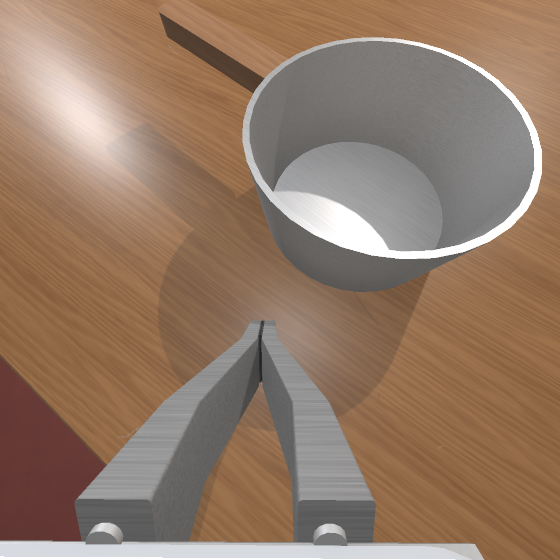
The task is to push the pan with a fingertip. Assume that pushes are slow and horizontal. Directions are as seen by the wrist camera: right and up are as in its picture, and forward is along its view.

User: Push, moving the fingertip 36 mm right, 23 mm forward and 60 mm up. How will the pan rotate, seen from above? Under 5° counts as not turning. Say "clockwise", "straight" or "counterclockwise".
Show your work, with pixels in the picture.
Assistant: The push goes from (263, 342) to (326, 233).
In the picture, it goes mostly up.
The center of mass is at (357, 179).
The push's line passes through the center of mass.
Pushing up, through the center of mass, slides it with almost no turn.
Answer: straight
